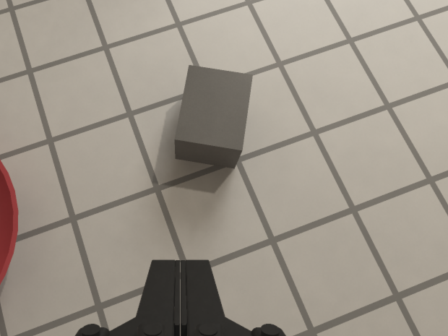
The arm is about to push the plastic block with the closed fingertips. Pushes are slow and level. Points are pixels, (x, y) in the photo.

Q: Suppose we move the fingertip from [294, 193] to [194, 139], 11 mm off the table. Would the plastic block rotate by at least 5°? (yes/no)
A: yes

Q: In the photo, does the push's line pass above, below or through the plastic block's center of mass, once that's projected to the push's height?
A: Below it

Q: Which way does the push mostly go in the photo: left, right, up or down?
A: left
